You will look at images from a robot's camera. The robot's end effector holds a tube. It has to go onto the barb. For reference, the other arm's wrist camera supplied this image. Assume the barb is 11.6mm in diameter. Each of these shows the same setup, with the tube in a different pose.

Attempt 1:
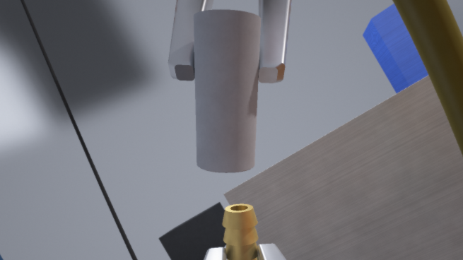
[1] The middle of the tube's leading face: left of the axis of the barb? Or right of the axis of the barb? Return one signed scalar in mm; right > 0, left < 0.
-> -3.1
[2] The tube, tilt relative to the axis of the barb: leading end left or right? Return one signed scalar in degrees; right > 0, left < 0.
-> -4.4

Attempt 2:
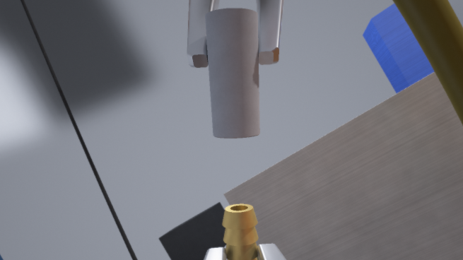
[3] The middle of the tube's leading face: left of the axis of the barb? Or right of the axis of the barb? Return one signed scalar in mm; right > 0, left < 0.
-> 0.6
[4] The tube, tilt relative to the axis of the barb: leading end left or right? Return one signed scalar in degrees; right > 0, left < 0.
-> -0.8

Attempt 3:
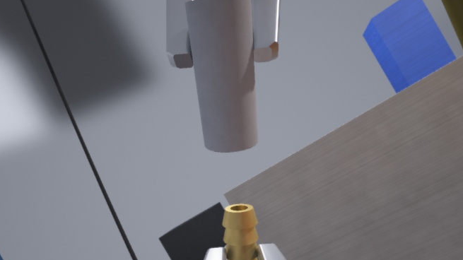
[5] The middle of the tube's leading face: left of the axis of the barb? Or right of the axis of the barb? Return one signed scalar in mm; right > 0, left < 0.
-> -1.1
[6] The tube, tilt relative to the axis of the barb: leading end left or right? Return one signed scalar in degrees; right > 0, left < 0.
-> 1.7
